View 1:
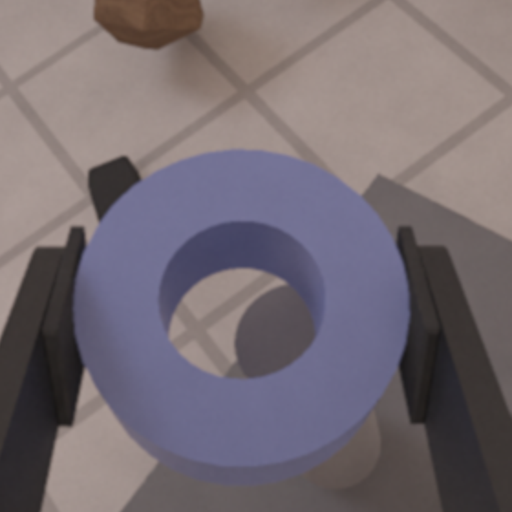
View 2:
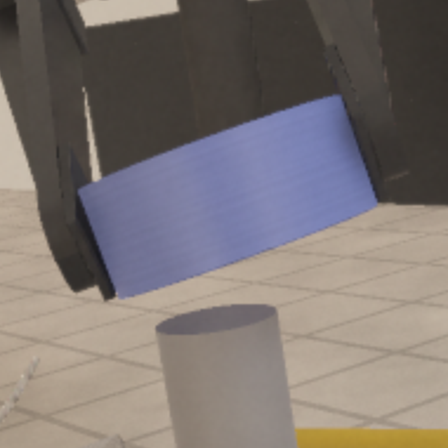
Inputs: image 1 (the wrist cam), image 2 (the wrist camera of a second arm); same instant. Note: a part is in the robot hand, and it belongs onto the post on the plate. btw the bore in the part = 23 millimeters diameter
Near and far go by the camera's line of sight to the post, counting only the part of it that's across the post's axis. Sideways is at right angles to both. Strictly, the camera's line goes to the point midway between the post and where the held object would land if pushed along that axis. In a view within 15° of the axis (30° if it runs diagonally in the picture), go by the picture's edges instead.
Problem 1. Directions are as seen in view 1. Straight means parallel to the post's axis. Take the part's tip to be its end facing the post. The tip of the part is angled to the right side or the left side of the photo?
It is angled to the left side.
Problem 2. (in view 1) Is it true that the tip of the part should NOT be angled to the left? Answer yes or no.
yes
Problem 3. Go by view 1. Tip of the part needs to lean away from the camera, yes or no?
No
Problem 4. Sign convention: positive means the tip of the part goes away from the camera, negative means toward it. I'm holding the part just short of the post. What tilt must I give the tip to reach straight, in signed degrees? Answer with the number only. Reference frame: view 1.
-11
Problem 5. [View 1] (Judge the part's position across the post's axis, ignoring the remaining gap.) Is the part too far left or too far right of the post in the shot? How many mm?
Left, 7.6 mm
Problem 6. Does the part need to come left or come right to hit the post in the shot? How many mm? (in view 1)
Right, 7.6 mm
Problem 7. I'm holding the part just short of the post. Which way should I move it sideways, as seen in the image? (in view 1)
Right.
